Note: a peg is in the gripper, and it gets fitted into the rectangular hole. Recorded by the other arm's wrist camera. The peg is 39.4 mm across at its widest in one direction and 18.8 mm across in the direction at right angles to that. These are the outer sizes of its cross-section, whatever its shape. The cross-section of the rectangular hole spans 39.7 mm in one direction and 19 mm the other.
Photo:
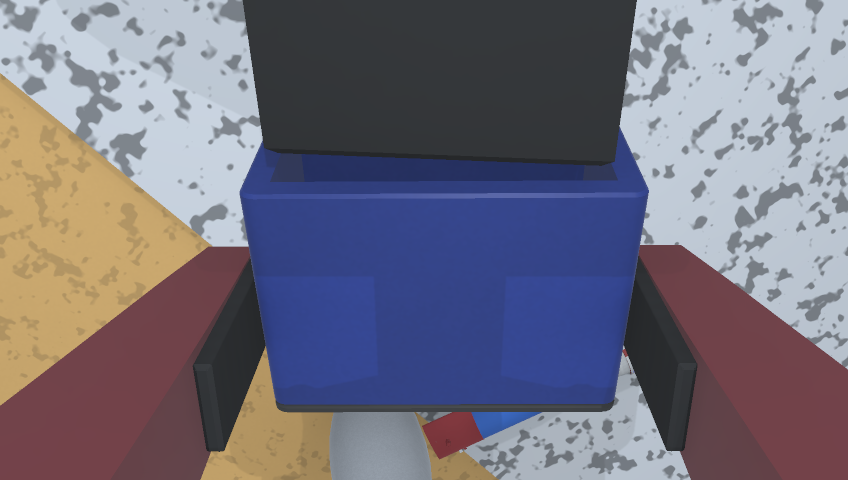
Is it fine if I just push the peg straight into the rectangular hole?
Not yet. Twist the peg 5° counterclockwise, as seen from its back end. Then guide it straight in.
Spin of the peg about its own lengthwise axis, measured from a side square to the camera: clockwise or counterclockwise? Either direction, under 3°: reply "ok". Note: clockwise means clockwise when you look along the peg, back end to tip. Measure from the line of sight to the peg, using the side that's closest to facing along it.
clockwise
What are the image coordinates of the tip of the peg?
(443, 128)
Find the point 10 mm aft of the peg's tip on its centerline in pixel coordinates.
(443, 49)
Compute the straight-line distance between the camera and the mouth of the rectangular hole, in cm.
9.5 cm
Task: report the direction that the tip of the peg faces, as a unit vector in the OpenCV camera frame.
[0.01, 0.84, 0.55]
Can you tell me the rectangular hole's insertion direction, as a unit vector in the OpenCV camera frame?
[0.01, 0.84, 0.55]
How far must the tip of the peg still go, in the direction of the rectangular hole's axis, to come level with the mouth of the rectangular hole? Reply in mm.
2.0 mm
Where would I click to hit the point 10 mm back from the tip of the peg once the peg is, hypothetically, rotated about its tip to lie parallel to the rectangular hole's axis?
(443, 49)
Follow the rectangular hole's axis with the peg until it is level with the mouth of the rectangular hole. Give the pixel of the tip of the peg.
(443, 143)
